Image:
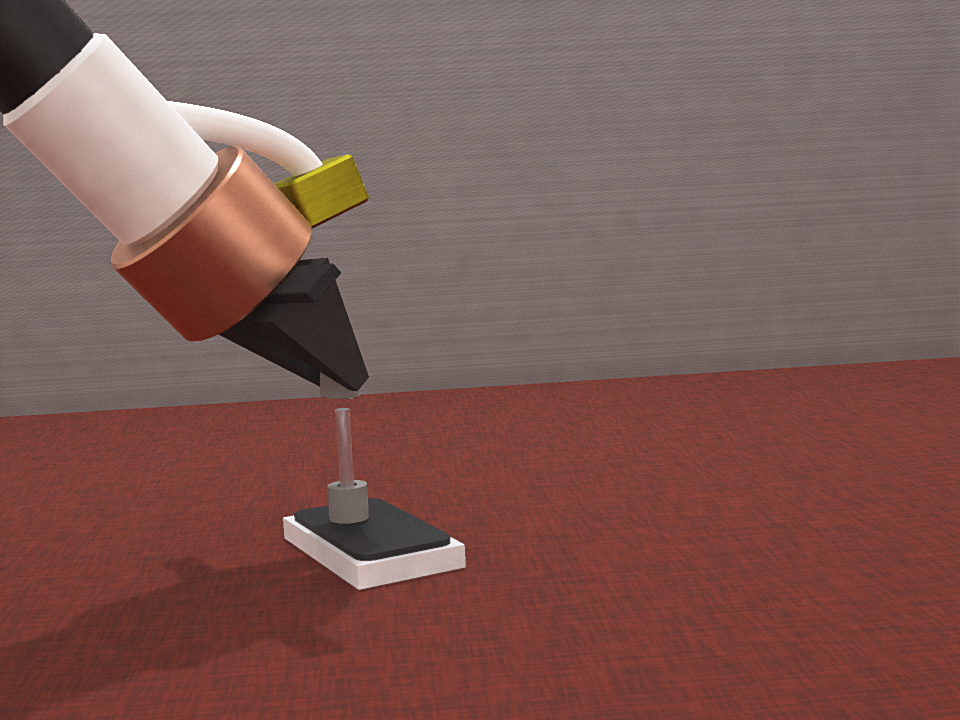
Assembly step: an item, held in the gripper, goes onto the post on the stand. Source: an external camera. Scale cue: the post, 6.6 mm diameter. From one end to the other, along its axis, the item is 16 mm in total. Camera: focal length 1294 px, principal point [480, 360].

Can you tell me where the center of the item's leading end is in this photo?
[340, 395]
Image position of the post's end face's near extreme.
[342, 410]
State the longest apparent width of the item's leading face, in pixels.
40 px
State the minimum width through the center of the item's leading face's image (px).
8 px
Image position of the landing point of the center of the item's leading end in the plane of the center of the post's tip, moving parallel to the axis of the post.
[340, 408]
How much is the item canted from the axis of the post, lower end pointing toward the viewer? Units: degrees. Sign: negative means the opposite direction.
-2
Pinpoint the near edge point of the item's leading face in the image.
[340, 399]
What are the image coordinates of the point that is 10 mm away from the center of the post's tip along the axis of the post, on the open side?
[340, 387]
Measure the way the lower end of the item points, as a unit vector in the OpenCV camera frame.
[-0.02, 0.98, 0.18]
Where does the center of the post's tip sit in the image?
[342, 409]
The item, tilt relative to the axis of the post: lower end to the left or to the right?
Left
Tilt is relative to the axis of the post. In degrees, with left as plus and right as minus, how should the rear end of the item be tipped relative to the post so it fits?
+4°
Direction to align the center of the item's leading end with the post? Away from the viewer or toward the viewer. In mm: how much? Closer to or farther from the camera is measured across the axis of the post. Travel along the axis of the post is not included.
Can't tell exactly from this view: probably between 5.0 mm toward and 6.0 mm away. I'd look again from closer, or from another side.
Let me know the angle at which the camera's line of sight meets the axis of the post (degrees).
79°
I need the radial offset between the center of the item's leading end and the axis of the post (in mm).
2.1 mm
